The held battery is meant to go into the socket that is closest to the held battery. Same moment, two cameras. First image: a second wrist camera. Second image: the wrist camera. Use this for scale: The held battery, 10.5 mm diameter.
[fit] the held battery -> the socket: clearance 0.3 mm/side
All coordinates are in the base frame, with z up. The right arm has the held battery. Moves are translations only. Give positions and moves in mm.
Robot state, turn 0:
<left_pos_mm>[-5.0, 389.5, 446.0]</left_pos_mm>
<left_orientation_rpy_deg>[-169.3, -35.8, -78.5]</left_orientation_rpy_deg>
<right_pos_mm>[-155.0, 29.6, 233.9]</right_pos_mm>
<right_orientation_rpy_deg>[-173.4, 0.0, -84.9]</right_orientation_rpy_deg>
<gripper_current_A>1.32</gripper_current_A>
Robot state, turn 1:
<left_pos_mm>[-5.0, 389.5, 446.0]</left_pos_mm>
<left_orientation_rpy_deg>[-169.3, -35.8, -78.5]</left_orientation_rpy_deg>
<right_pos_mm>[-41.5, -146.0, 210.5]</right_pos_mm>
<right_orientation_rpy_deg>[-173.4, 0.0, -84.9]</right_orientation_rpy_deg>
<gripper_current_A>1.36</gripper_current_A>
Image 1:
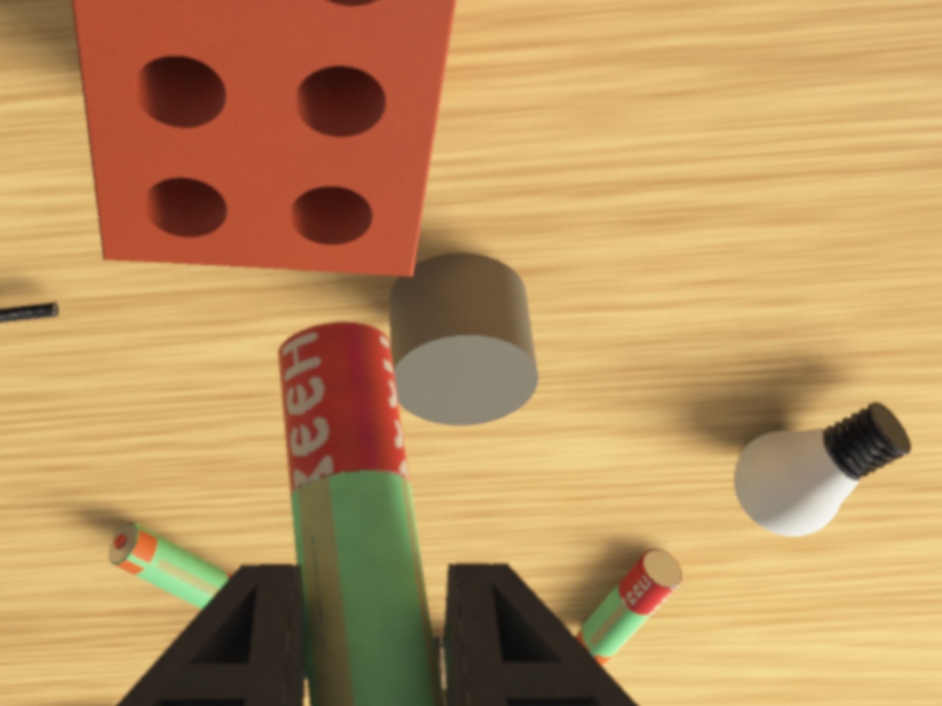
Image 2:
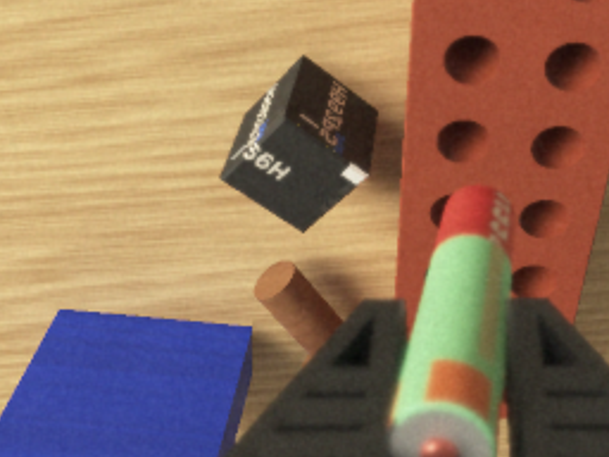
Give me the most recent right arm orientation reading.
[-173.4, 0.0, -84.9]
